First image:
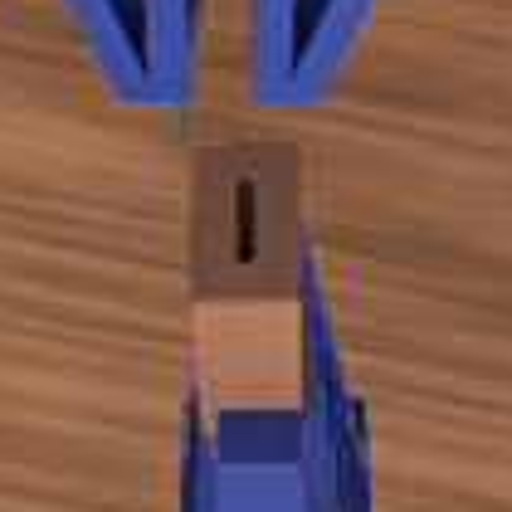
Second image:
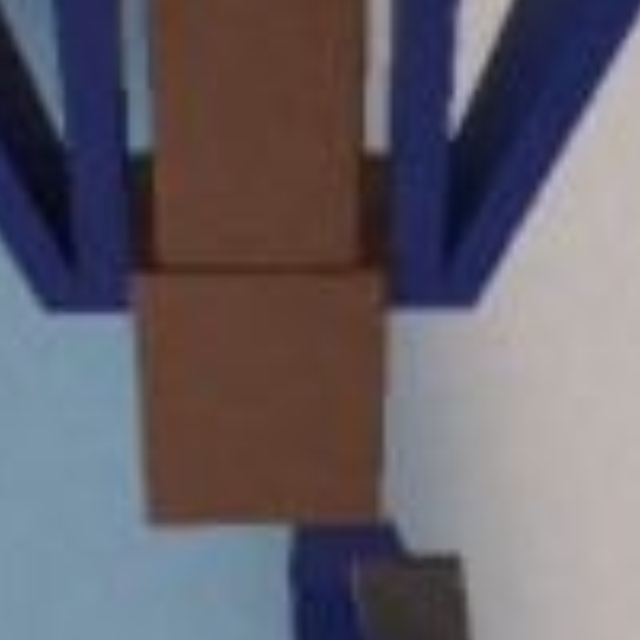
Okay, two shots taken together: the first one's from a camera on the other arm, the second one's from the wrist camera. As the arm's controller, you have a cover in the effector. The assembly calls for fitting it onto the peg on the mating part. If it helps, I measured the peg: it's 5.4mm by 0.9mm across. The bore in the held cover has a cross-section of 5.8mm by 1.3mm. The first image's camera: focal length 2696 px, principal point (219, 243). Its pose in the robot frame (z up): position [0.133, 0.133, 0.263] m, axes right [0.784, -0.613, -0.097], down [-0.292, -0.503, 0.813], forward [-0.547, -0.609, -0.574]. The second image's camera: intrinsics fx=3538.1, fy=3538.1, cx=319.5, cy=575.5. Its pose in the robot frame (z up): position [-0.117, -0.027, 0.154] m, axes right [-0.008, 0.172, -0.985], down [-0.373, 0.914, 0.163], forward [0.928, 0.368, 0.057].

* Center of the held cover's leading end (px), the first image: (245, 222)
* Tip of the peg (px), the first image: (177, 111)
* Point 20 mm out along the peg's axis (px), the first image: (154, 280)
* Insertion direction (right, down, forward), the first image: [0.09, -0.54, -0.84]
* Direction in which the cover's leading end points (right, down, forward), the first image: [-0.03, -0.46, -0.89]
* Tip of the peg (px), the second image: (406, 561)
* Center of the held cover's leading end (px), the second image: (262, 469)
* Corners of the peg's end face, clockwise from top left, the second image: (351, 556), (460, 550), (460, 566), (352, 572)
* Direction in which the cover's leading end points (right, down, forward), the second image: [-0.01, 0.52, 0.85]
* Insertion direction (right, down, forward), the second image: [0.09, 0.41, 0.91]
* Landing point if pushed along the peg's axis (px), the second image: (266, 487)
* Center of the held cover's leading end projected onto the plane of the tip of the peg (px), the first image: (248, 204)

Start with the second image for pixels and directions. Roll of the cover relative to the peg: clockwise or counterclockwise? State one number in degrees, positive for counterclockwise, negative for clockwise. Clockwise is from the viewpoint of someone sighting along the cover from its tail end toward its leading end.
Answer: 0

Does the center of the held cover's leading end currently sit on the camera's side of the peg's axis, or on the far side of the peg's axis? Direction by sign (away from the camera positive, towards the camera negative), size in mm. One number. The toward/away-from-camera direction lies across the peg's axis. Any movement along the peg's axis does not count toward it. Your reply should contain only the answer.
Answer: 5.4

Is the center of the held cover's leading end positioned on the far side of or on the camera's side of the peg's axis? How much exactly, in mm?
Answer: Far side, 5.4 mm

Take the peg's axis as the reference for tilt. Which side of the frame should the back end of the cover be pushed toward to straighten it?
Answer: Left

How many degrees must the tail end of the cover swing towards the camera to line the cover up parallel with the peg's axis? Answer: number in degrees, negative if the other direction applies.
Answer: 6
